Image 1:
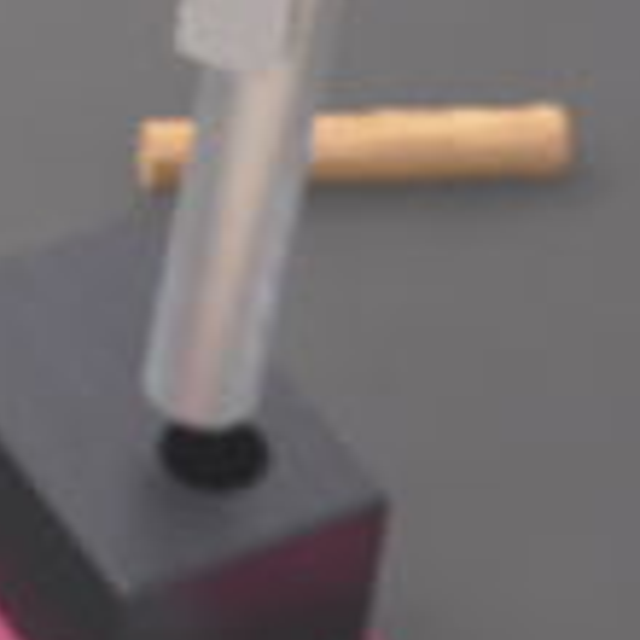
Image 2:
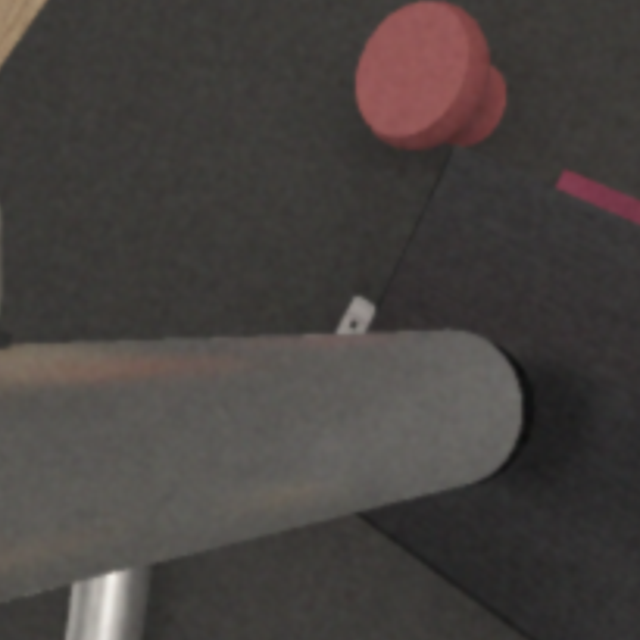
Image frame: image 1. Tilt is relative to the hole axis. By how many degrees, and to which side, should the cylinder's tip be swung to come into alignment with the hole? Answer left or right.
3 degrees, right
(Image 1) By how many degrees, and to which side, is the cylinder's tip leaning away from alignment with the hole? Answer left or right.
3 degrees, left
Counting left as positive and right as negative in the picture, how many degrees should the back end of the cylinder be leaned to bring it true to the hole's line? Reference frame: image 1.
3°
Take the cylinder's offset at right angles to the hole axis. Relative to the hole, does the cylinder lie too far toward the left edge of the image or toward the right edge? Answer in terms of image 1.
It lies too far toward the left edge.
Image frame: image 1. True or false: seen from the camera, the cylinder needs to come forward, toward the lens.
True
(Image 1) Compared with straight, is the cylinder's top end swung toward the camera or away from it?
The top end is swung away from the camera.
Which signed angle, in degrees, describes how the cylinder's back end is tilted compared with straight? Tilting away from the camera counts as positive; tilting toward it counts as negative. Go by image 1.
+8°
